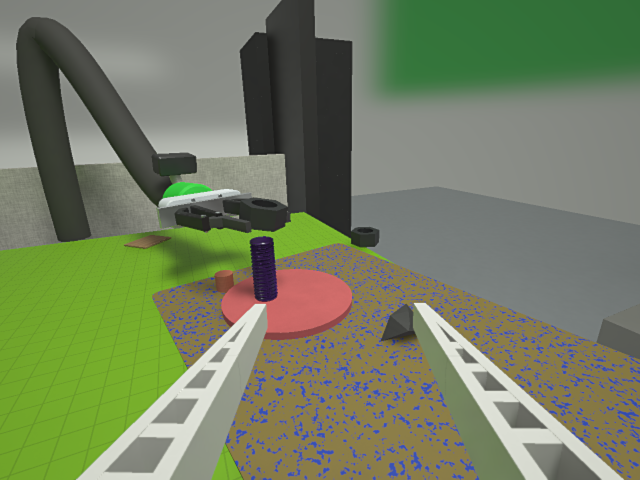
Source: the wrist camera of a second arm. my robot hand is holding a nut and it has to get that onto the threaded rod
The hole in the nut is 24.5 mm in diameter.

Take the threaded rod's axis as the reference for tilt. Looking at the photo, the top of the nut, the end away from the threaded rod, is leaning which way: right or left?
right
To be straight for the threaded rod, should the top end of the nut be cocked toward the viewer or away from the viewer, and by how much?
Away from the viewer, 3.5°
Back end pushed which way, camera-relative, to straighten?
Away from the camera.
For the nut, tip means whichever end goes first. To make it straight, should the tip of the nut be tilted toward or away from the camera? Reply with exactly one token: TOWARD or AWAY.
TOWARD
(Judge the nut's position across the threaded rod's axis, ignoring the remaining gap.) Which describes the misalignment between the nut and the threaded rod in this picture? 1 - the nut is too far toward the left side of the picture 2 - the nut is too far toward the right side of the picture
2
